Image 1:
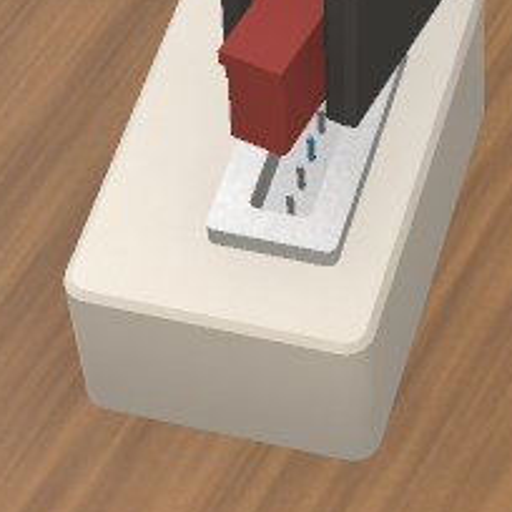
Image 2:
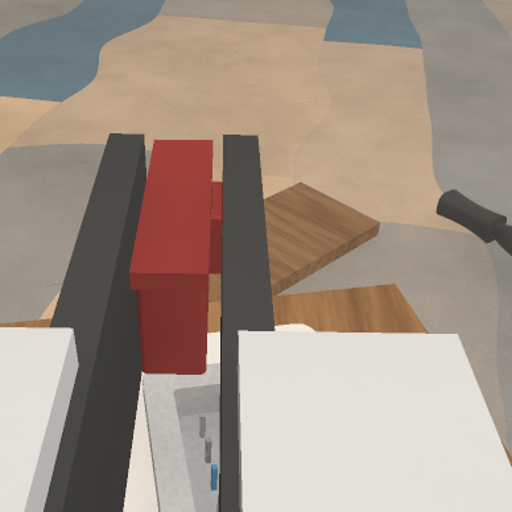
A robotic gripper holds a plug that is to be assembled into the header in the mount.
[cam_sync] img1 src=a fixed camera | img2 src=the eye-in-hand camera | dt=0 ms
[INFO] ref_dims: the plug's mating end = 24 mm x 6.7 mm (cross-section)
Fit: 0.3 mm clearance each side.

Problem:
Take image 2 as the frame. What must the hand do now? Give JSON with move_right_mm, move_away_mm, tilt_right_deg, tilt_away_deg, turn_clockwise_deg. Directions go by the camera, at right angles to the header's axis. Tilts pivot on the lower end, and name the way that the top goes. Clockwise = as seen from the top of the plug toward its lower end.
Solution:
{"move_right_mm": 4.7, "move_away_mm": -6.6, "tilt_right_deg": 1, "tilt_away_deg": 2, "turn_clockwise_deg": -12}
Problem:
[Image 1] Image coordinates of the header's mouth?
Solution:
(309, 128)
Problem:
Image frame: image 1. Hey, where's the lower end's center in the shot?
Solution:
(310, 70)
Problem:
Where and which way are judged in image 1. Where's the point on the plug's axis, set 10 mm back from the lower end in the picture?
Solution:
(309, 8)
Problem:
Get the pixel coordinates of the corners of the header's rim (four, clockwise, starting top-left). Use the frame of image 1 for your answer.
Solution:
(308, 43), (368, 54), (310, 218), (248, 206)
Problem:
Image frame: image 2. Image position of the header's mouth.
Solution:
(215, 459)
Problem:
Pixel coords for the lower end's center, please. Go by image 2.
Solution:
(180, 298)
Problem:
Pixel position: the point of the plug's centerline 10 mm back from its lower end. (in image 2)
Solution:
(178, 229)
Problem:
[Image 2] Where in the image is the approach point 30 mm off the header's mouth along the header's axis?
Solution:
(223, 265)
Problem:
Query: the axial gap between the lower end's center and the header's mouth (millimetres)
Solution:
20 mm
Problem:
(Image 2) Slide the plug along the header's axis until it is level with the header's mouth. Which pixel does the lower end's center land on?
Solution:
(179, 416)
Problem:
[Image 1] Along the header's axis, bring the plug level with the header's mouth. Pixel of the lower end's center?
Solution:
(319, 184)
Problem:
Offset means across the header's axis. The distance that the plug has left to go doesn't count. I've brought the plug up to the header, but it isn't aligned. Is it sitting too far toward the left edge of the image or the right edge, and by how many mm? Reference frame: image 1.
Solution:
The right edge, 1 mm
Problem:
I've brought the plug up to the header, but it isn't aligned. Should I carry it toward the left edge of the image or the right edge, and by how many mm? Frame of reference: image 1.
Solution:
The left edge, 1 mm
